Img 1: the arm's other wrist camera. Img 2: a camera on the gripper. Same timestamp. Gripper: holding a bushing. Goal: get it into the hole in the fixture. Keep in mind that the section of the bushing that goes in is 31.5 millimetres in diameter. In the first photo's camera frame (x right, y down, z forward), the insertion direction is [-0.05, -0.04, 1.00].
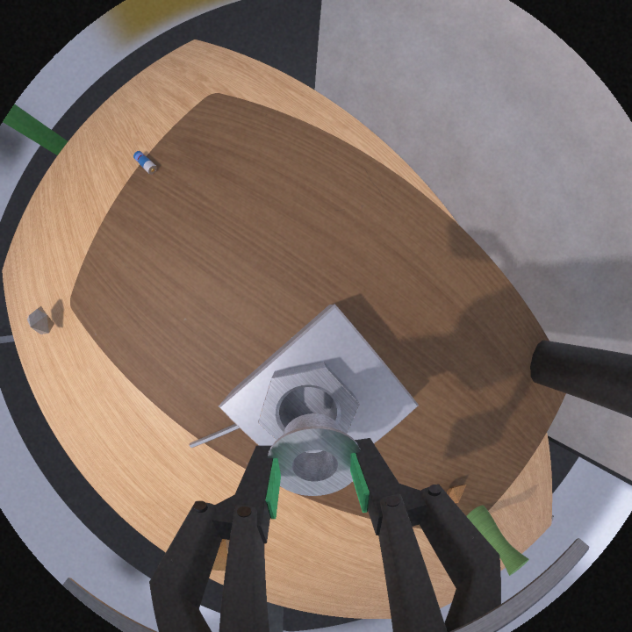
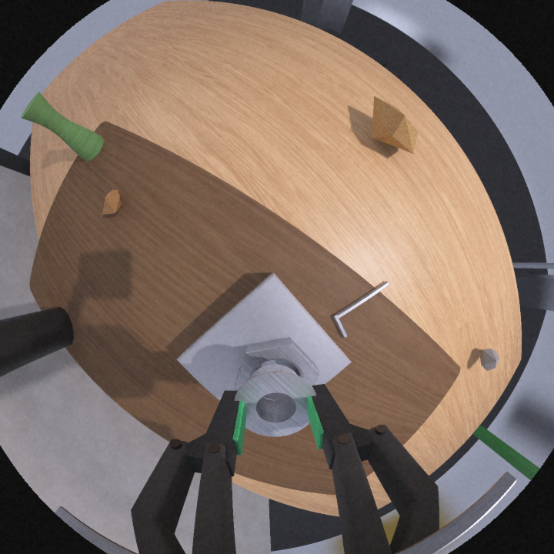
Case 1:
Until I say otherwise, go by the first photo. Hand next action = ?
Tilt the bushing's tail end 3° closer to the camera, pivoting on its leading end. Move the bushing 2 mm left and 7 mm closer to the camera. Then push it straight in.
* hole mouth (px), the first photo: (308, 415)
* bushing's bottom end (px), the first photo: (313, 438)
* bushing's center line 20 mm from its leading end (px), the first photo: (314, 463)
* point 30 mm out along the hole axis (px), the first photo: (309, 443)
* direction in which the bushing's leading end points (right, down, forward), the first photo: [-0.06, -0.09, 0.99]
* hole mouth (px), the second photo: (276, 382)
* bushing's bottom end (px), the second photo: (274, 387)
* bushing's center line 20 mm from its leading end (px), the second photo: (275, 405)
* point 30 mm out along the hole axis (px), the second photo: (279, 409)
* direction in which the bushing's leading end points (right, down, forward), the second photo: [-0.05, 0.01, 1.00]
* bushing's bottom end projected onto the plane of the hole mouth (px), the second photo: (273, 374)
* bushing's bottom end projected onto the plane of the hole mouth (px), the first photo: (311, 424)
